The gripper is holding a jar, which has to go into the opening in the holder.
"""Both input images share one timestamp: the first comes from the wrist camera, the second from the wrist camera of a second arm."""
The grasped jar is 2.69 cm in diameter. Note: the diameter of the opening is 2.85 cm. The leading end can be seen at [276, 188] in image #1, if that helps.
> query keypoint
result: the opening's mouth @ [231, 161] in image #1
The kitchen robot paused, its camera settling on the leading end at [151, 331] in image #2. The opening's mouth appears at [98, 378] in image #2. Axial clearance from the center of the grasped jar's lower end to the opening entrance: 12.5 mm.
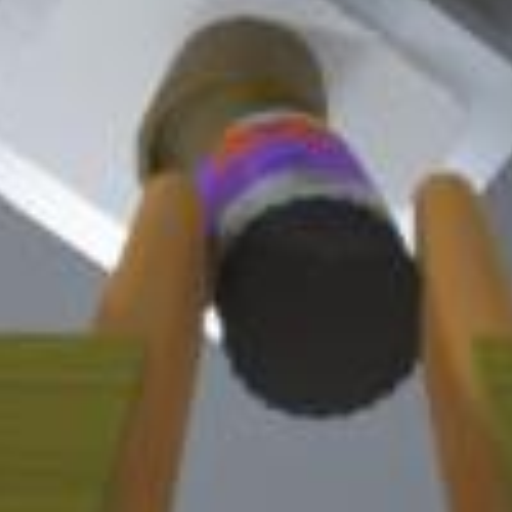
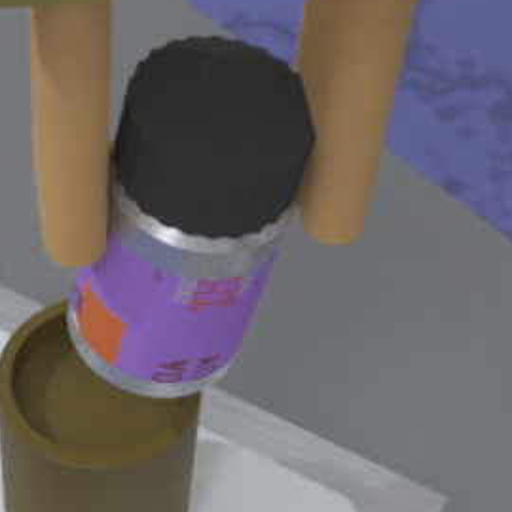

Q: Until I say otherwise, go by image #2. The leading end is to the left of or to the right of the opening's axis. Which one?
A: right
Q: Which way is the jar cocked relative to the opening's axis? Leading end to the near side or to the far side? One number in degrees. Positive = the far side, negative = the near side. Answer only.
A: -1
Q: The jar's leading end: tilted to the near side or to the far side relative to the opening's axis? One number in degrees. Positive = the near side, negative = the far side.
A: 1
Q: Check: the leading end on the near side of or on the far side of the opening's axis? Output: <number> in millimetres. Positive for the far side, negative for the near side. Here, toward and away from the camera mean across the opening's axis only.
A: 0.8
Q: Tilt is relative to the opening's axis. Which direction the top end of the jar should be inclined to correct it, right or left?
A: It should be inclined to the left.
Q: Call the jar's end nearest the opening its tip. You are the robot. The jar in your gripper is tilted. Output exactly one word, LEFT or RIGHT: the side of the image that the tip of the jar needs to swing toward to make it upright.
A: RIGHT
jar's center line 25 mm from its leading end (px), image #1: [298, 246]
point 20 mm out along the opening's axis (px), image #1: [222, 201]
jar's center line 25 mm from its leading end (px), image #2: [184, 230]
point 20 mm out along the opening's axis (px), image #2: [100, 305]
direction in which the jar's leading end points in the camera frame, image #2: [-0.14, 0.57, 0.81]
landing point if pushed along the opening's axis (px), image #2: [148, 376]
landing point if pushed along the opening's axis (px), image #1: [278, 164]
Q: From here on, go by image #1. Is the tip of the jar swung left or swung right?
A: It's swung left.
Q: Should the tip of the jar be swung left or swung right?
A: It should be swung right.
